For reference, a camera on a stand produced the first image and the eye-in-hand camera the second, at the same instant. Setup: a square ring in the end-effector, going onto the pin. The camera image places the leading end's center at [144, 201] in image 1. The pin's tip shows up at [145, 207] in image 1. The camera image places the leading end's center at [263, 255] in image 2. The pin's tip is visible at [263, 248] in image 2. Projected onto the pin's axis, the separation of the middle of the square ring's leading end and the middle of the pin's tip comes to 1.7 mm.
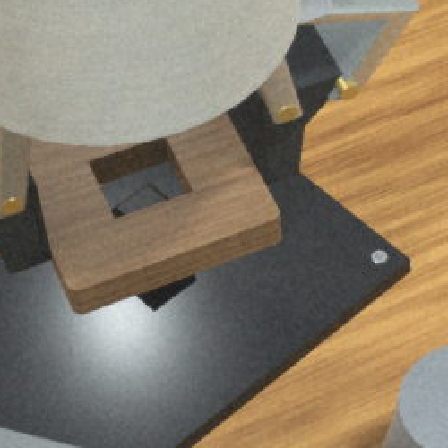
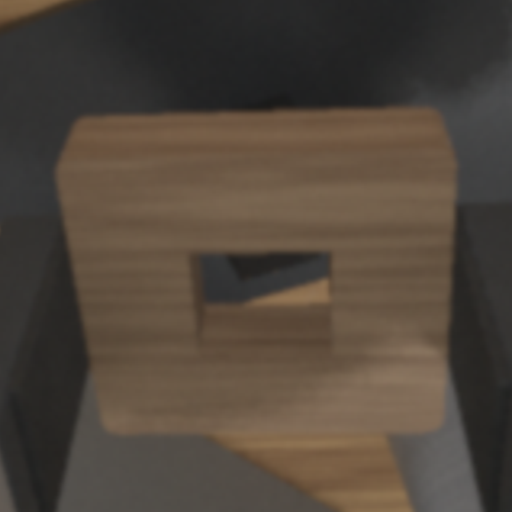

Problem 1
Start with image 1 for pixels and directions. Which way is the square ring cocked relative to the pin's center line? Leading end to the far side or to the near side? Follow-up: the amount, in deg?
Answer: 0°
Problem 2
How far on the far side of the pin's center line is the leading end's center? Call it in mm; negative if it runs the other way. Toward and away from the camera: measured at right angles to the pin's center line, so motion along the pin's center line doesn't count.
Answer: 0.2
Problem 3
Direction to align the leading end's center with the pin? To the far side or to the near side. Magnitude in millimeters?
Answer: near side, 0.2 mm
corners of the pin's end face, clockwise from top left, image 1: [117, 207], [147, 185], [173, 207], [142, 229]
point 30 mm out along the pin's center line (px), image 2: [258, 440]
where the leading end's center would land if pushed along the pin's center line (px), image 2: [263, 247]
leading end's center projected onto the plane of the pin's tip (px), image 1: [145, 206]
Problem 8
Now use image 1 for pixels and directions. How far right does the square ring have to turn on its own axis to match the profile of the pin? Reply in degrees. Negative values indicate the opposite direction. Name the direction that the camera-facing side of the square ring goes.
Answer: 20
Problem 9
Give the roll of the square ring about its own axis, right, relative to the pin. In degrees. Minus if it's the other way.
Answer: -20
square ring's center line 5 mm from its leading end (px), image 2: [263, 282]
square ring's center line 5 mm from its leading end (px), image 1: [142, 188]
